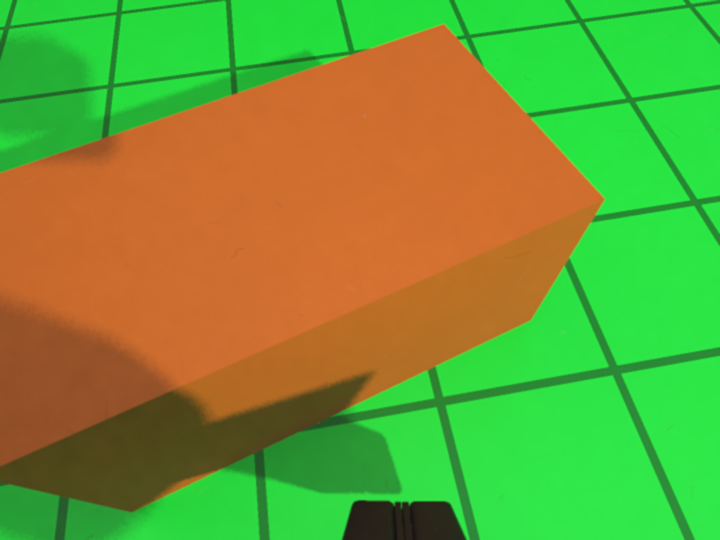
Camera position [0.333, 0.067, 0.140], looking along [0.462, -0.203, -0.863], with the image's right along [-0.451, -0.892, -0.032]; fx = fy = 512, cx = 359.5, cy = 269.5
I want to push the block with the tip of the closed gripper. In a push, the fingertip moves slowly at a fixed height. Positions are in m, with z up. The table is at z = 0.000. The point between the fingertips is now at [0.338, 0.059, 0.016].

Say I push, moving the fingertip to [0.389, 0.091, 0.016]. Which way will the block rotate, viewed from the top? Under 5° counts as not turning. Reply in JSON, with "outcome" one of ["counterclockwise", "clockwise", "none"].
{"outcome": "clockwise"}

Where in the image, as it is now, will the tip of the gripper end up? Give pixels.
[190, 387]

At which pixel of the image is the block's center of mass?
[289, 265]

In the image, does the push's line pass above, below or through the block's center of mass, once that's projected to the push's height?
Below it
